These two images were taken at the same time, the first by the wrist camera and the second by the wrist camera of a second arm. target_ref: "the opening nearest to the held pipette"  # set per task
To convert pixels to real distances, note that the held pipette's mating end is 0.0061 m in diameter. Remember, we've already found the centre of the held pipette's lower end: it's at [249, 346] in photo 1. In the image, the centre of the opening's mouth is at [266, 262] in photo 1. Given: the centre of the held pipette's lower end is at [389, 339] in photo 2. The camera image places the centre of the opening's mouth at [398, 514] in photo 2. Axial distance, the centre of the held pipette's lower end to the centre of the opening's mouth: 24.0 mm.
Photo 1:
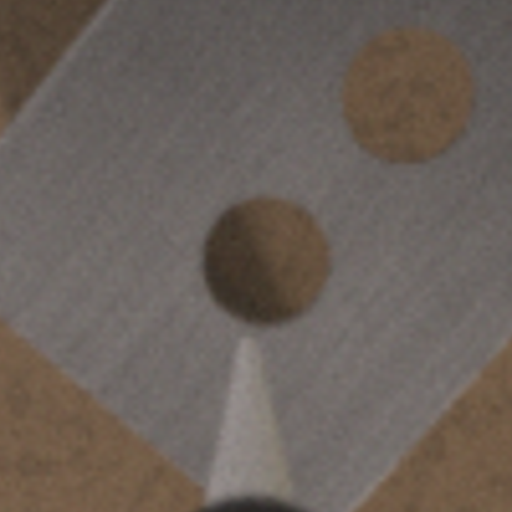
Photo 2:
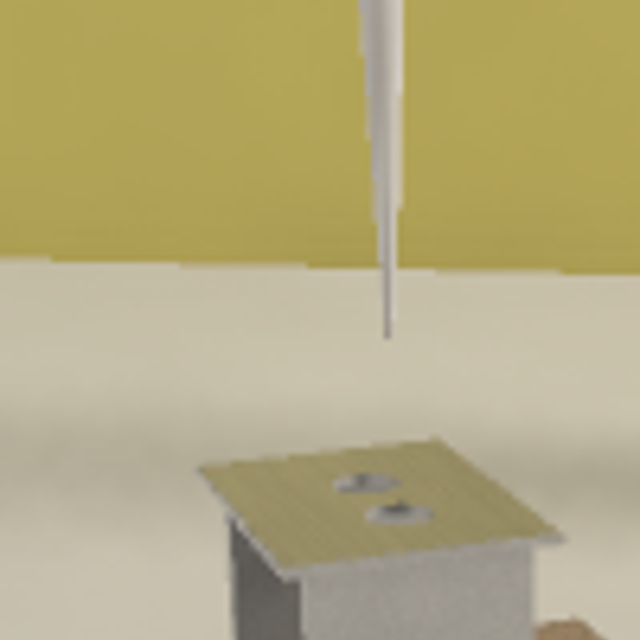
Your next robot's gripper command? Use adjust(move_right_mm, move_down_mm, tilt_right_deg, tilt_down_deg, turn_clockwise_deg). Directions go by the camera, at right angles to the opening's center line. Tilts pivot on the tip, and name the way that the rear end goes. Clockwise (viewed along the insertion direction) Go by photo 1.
adjust(1.3, -0.1, 0, 0, 0)
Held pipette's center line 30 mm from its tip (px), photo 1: [249, 481]
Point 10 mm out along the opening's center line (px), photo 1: [266, 294]
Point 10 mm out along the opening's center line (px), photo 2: [396, 442]
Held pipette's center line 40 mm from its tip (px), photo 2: [382, 15]
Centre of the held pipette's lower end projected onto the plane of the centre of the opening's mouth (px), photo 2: [394, 517]
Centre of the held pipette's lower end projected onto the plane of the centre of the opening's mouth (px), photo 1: [248, 264]
